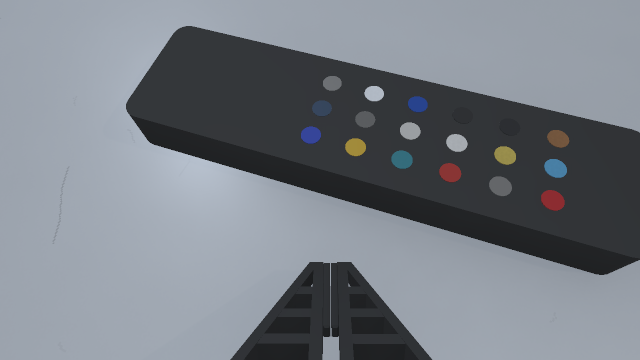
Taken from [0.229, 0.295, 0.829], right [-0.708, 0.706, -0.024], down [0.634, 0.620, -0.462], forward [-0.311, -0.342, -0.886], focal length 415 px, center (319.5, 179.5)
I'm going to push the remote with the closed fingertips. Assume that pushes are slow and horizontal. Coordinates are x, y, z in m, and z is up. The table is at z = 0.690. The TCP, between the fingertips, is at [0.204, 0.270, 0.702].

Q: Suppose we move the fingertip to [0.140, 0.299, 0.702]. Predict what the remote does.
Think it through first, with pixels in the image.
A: The push goes from [330, 267] to [527, 194].
In the image, it goes mostly right.
The center of mass is at [373, 137]. Projected to the push's height, it's at [374, 133].
The push's line passes below the center of mass.
Pushing right, below the center of mass, turns it counterclockwise.
Answer: It slides, and turns counterclockwise by about 10° (seen from above).

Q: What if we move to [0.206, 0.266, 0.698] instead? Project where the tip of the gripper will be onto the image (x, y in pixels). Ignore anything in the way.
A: [318, 266]
